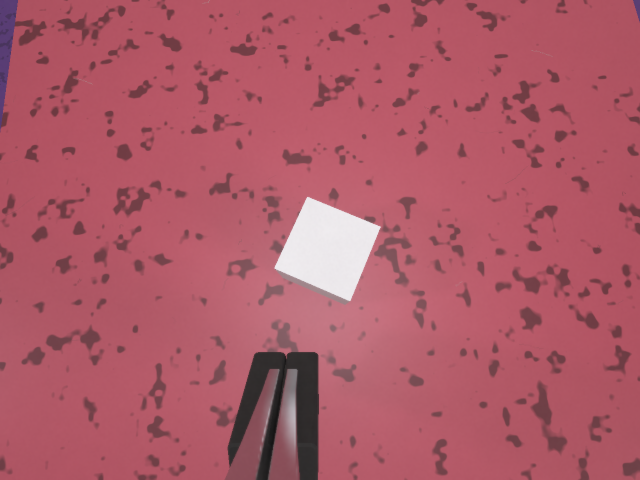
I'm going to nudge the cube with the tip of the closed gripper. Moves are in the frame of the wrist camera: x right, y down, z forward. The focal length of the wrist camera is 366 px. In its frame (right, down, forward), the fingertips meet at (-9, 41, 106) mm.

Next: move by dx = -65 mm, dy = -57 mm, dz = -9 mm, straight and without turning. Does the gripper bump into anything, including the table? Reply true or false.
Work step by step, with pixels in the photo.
Path of the gripper's tip: (287, 380) to (41, 178)
Height above the table: 19 mm to 40 mm
Nothing is in the way.
Answer: false
